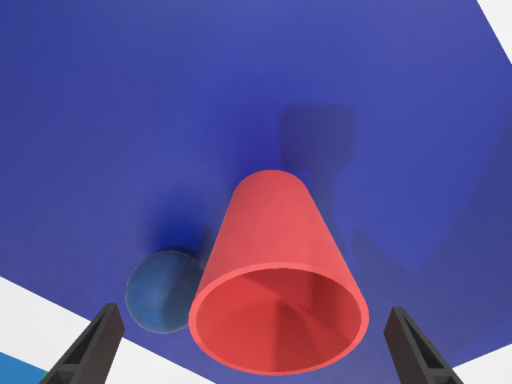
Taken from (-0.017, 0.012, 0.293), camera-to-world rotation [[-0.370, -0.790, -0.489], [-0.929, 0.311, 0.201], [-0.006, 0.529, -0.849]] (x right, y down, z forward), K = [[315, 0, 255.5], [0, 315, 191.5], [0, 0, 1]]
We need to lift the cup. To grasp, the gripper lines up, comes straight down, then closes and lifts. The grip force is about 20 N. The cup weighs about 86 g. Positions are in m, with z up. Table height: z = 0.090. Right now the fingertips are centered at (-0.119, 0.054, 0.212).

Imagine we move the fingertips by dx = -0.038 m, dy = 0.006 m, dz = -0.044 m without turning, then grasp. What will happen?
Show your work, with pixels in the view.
Open fingertips: (178, 292) and (362, 295)
Their height above the table: 0.079 m
Way in: clear.
The fingers overlap it by 0.028 m from their tips.
Width at the pads: 0.085 m
Once gripped, the pads press on it head-on.
Weight: about 86 g
Center of mass: (273, 249), 0.009 m horizontally from the middle of where it's gripped
The pads can hold that.
Answer: It's held firmly, and lifts cleanly.
